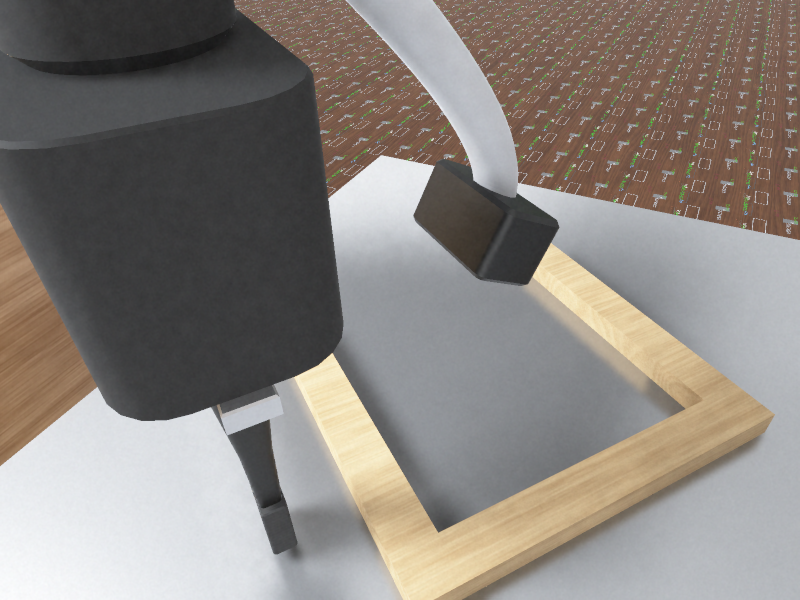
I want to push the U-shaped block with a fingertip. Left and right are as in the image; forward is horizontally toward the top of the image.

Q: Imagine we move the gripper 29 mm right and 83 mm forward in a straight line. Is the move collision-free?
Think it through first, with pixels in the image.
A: Path of the gripper's tip: (278, 528) to (366, 365)
Height above the table: 5 mm to 5 mm
After 37 mm, a finger hits the U-shaped block at (327, 432).
Answer: No.
